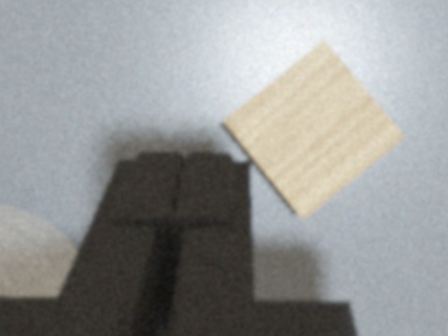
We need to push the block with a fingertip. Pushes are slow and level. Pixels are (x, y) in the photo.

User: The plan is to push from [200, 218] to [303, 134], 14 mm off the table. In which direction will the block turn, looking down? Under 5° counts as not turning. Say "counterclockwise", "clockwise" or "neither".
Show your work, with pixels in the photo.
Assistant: In the photo, it goes mostly right.
The center of mass is at [310, 127].
The push's line passes through the center of mass.
Pushing right, through the center of mass, slides it with almost no turn.
Answer: neither
